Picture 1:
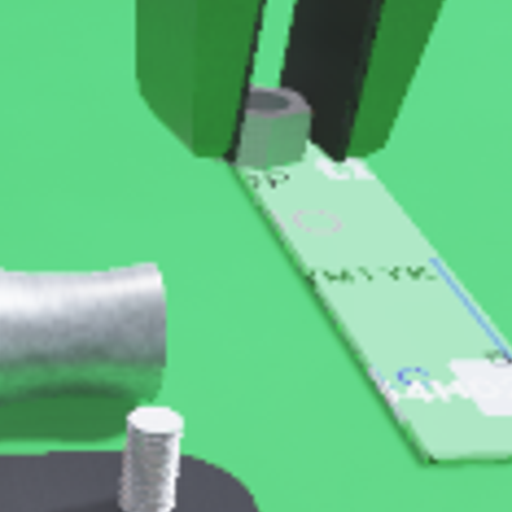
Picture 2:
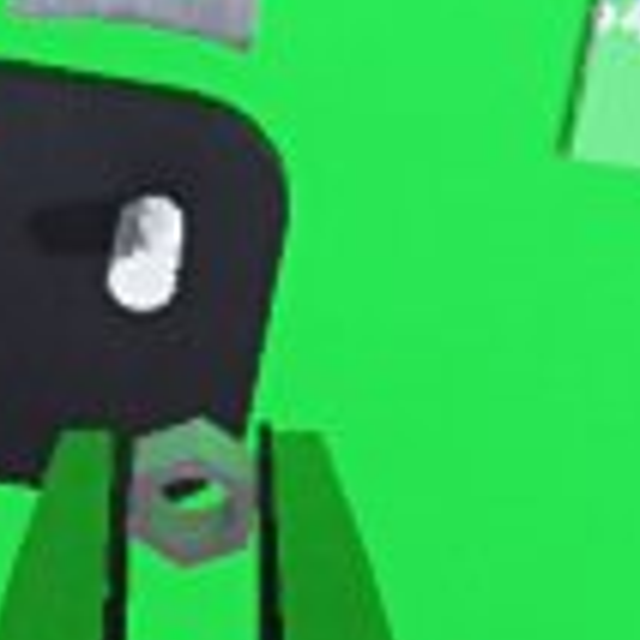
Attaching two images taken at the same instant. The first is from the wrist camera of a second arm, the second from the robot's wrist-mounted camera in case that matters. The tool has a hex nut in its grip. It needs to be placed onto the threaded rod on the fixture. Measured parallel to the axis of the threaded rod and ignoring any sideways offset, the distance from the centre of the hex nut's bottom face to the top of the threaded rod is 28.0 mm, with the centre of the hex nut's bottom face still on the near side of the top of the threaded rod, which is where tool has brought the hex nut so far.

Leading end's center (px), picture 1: (247,153)
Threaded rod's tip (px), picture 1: (155,418)
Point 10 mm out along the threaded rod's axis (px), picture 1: (164,331)
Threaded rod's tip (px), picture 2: (140,282)
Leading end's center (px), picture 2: (193,473)
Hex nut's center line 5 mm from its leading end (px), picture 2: (191,512)
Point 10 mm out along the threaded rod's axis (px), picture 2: (129,345)
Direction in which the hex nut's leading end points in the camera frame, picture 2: [0.07, -0.40, 0.92]
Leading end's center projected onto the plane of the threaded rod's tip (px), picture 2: (217,283)
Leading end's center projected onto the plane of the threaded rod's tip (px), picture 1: (214,411)

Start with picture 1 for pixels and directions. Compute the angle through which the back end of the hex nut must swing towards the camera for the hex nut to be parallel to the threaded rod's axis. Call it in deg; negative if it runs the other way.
2

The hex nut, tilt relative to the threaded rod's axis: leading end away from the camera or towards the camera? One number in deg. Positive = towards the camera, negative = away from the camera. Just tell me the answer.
2

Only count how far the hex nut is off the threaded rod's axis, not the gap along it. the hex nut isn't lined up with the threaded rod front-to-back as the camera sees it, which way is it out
back, away from the camera

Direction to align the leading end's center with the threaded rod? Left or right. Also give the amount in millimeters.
Left, 6 mm
